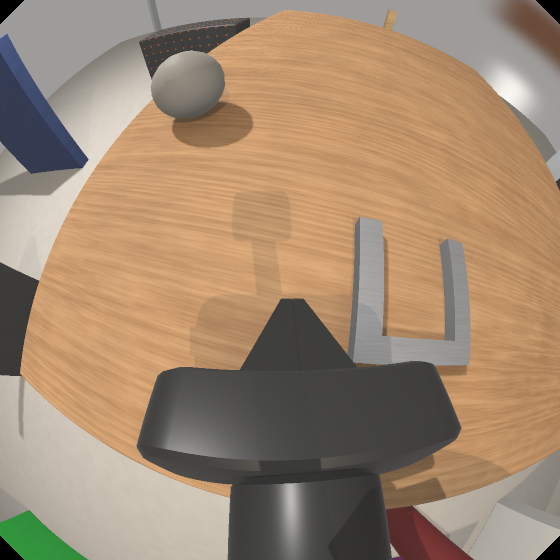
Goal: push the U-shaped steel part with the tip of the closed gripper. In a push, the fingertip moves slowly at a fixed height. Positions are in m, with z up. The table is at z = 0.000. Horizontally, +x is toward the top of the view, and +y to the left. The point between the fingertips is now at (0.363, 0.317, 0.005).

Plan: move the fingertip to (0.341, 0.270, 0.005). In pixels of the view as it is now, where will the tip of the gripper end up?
(373, 337)

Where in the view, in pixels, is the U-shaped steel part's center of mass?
(418, 308)

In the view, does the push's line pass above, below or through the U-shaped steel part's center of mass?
Below it

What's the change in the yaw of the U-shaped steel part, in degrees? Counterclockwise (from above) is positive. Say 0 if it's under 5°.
16

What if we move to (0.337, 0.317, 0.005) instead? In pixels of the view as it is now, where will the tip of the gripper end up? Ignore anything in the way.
(292, 347)

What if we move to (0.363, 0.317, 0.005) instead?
(292, 301)

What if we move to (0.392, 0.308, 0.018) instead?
(309, 243)
